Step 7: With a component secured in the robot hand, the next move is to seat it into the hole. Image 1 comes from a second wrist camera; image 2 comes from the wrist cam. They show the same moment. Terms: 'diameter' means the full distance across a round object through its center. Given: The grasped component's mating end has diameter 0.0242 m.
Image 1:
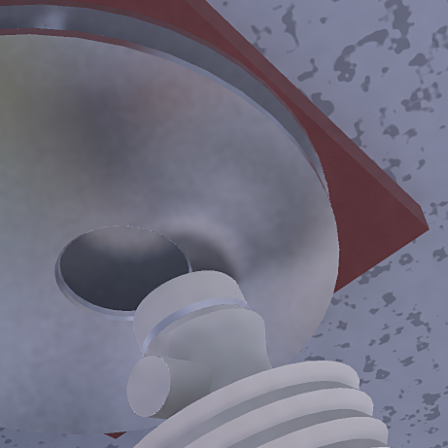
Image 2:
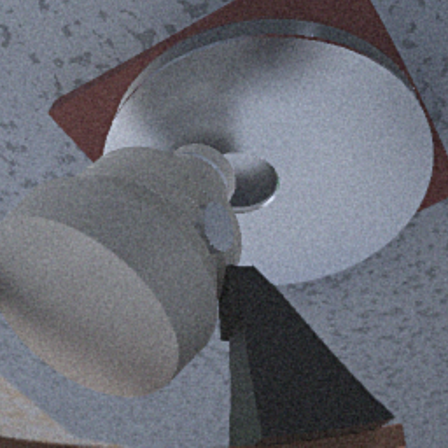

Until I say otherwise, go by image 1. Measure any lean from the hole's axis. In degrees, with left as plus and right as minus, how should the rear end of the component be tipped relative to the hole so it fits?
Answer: +20°
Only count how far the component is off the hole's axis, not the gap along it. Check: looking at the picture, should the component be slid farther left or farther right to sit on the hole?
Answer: Farther left
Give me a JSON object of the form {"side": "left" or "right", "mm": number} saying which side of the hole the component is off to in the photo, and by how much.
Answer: {"side": "right", "mm": 13}
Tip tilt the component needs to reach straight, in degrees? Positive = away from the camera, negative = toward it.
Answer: +7°
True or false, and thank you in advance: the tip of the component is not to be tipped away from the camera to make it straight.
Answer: False
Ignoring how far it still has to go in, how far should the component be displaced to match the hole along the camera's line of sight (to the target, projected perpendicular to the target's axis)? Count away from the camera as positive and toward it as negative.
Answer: -4 mm
